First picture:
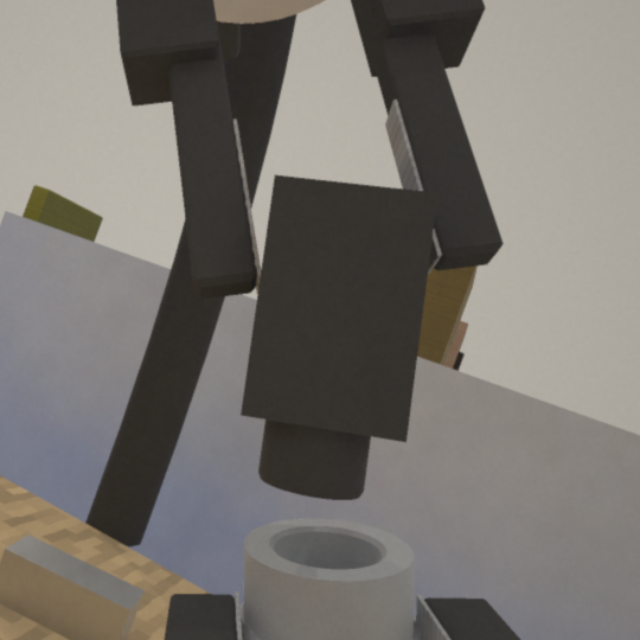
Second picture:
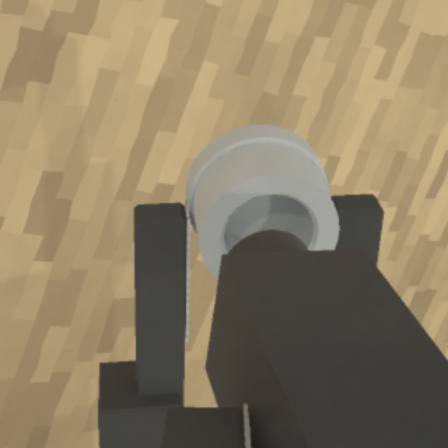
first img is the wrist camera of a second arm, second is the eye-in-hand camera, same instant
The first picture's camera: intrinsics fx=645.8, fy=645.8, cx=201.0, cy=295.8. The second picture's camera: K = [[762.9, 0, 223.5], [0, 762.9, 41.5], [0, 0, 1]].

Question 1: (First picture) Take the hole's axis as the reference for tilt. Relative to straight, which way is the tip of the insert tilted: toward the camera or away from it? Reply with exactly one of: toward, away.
toward

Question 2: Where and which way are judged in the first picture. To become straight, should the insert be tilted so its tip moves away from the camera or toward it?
It should be tilted so its tip moves away from the camera.

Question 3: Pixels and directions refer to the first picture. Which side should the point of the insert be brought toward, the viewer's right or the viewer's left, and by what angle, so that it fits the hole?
The viewer's right, 7°

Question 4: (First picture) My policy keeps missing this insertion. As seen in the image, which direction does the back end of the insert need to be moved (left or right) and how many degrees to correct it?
Left, 7 degrees
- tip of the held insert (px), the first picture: (309, 485)
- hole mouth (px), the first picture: (326, 545)
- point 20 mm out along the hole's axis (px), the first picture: (327, 453)
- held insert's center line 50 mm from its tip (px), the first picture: (339, 260)
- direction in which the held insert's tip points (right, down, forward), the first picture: [-0.14, 0.99, -0.06]
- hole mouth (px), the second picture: (269, 236)
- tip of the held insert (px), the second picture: (264, 269)
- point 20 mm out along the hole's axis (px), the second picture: (285, 288)
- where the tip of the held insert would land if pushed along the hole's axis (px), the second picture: (255, 236)
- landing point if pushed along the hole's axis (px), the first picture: (309, 545)

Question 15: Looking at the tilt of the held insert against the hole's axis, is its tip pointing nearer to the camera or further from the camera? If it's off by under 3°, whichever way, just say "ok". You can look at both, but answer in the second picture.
ok
